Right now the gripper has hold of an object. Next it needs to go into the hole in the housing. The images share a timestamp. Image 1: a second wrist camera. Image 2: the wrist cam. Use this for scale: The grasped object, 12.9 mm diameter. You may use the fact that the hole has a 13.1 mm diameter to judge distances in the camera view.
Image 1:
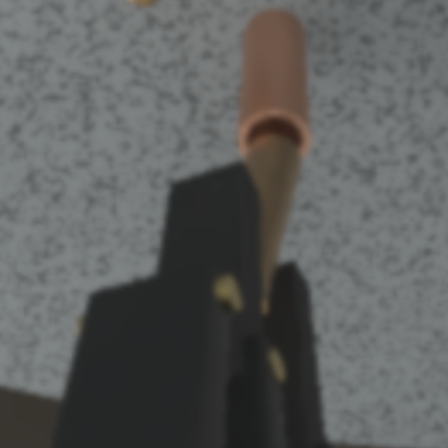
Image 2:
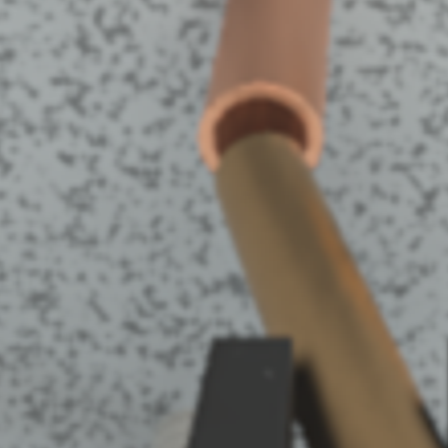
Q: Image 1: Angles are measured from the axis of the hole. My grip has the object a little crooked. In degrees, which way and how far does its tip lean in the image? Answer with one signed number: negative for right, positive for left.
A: -7°
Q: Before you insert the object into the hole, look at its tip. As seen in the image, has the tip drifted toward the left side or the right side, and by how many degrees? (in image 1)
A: The right side, 7 degrees
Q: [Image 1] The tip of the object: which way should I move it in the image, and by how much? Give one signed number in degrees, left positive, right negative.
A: 7°
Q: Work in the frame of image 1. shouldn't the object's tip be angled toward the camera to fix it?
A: yes
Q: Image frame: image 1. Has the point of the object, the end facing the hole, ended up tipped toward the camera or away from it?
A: Away from it
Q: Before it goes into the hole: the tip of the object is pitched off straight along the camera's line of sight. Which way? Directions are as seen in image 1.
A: Away from the lens
